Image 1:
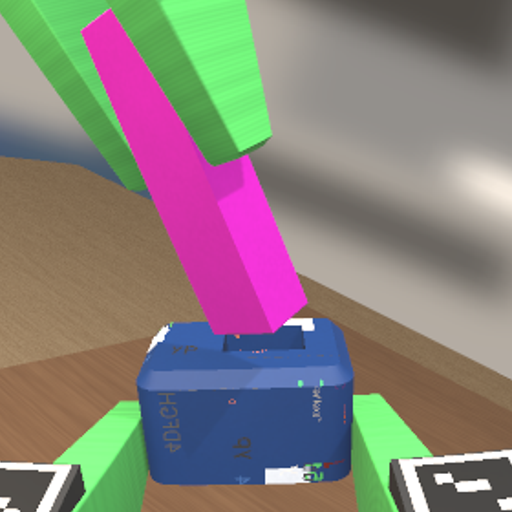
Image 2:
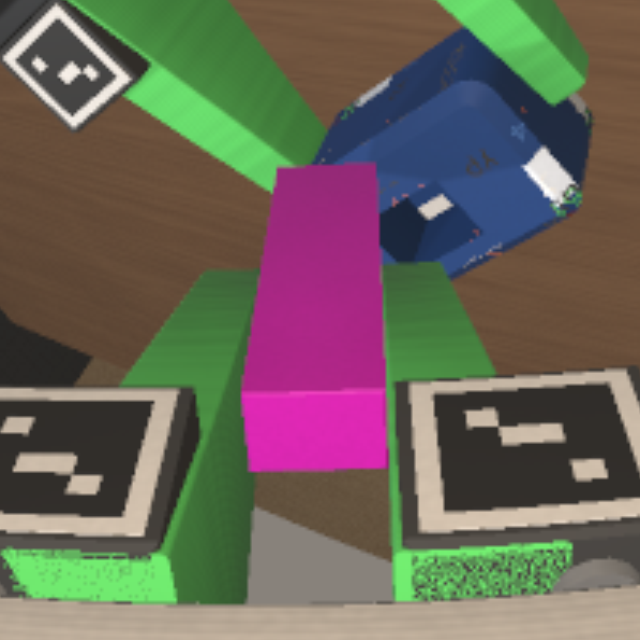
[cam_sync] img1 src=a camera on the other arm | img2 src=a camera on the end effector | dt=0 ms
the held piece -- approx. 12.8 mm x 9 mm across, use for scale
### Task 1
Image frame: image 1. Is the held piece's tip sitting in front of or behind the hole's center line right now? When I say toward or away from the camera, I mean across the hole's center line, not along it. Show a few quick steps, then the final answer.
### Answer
Image 1: leading end at [260, 320], hole at [263, 337]
Image 2: leading end at [328, 195], hole at [421, 229]
Let g be the gap along the axis, d the offset away from image 1's camera, and s the offset to the right in image 1
s ≈ -0.4 mm
In image 1 it looks 2.8 mm out along the axis: 0.91 g + 0.41 d = 2.8
In image 2 it looks -13.0 mm across the axis (right is positive): 0.85 d - 0.53 s = -13.0
Solving: g = 10.1 mm, d = -15.5 mm
Answer: In front
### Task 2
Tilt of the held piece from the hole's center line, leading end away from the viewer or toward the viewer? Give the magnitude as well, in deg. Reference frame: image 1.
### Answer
2° toward
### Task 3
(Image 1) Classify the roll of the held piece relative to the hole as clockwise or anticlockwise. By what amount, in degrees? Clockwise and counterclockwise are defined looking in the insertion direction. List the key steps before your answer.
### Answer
Across its leading end, its midline runs from [242, 335] to [277, 305]
Matched to the hole, that would run from [260, 331] to [261, 309]
So it's rolled about 39° clockwise
Answer: 39° clockwise
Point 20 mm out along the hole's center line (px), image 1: [259, 231]
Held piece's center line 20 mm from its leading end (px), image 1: [209, 200]
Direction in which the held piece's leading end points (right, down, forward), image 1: [0.38, 0.89, 0.27]
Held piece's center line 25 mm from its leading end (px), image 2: [323, 290]
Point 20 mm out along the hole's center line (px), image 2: [388, 323]
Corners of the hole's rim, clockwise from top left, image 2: [360, 224], [435, 180], [484, 233], [409, 274]
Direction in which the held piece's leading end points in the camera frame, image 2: [0.04, -0.32, 0.95]
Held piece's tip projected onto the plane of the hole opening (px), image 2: [349, 153]
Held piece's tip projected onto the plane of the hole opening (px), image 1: [263, 377]
